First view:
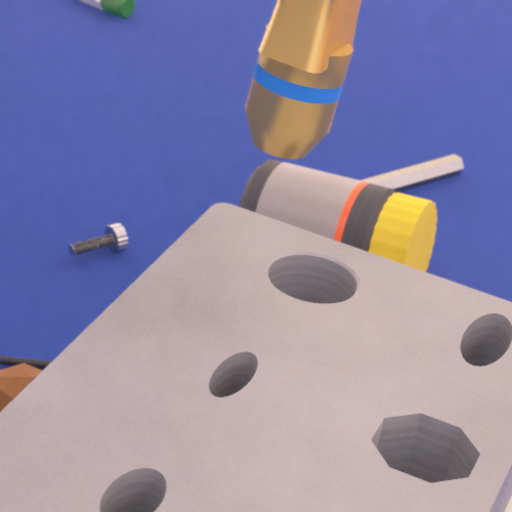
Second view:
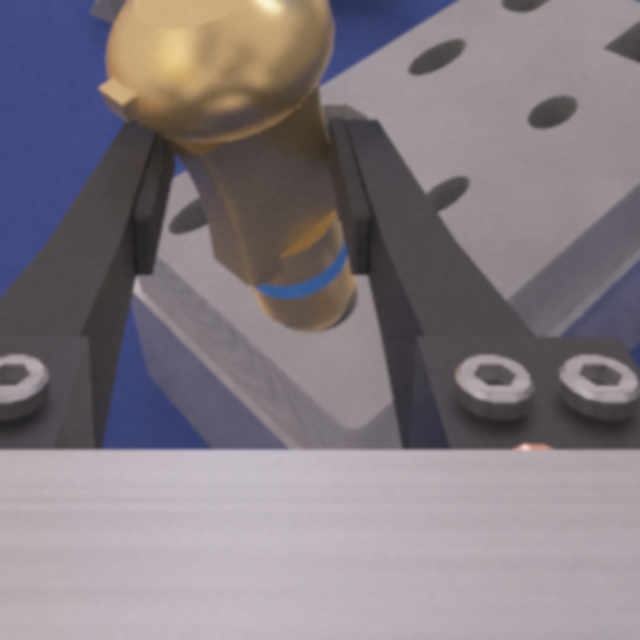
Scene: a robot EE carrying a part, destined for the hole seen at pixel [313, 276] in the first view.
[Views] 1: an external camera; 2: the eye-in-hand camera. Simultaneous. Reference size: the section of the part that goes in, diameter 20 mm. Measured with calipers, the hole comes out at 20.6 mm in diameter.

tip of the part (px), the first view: (279, 146)
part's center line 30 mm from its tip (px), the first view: (313, 23)
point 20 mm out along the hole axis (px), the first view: (328, 201)
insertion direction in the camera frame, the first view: [-0.15, 0.83, 0.54]
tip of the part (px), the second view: (313, 305)
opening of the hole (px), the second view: (313, 294)
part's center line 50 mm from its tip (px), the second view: (247, 120)
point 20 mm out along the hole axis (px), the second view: (304, 233)
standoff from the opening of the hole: 22.0 mm
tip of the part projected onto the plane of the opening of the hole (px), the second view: (323, 374)
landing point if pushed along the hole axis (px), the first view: (264, 228)
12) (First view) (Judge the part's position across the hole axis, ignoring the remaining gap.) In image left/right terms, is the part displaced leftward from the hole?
Yes
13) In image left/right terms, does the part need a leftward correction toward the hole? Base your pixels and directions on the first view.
No
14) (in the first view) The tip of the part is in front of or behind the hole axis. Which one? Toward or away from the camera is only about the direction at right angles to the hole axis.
behind
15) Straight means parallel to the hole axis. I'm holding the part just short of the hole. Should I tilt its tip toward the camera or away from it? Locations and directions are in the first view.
Away from the camera.
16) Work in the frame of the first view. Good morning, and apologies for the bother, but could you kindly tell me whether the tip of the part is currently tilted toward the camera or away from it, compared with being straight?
Toward
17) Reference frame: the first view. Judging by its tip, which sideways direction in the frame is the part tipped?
Left
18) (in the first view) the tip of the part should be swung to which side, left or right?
right
